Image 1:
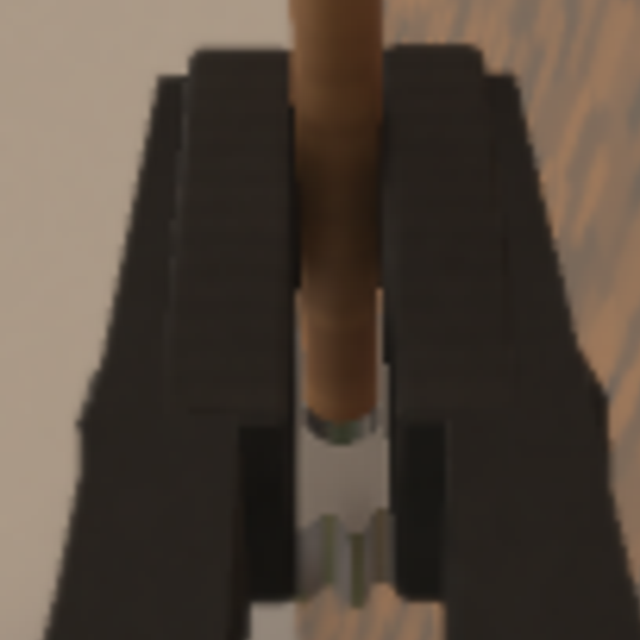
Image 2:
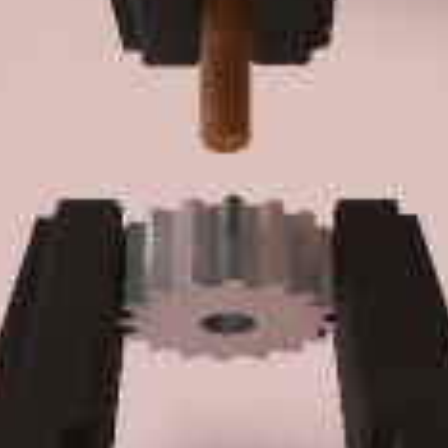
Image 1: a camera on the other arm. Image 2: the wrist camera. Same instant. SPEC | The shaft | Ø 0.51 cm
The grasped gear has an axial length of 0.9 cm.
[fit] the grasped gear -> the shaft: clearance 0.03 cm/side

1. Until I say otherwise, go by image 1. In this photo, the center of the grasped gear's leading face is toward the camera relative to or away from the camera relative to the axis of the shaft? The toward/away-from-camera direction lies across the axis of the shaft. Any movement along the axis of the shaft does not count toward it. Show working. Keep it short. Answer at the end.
Image 1: leading end at (342, 415), shaft at (342, 396)
Image 2: leading end at (227, 245), shaft at (225, 143)
Let g be the gap along the axis, d the offset away from image 1's camera, and s the offset to the right in image 1
s ≈ 0.0 mm
In image 1 it looks 1.4 mm out along the axis: 0.63 g - 0.78 d = 1.4
In image 2 it looks 10.2 mm out along the axis: 0.9 g + 0.44 d - 0.02 s = 10.2
Solving: g = 8.8 mm, d = 5.3 mm
So: away

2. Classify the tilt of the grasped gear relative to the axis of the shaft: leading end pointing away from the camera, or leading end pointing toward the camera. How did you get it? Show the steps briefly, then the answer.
Leading end at (342, 415)
10 mm back along its center line: (343, 503)
If it were straight, that would be at (343, 496)
The difference has a component of 7.0 px toward the camera
At about 10.63 px/mm, that's 7.0 / 10.63 = 0.7 mm
Its back end leans asin(0.7 / 10) = 4° that way, so its leading end points away from the camera
So: away

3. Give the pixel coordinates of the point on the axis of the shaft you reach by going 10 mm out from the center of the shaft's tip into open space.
(343, 484)

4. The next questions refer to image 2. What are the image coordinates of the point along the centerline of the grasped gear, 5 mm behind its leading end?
(227, 290)

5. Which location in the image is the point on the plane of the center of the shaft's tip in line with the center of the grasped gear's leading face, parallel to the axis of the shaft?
(227, 166)

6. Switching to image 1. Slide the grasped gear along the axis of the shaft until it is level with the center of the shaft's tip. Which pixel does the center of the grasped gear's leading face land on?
(341, 338)
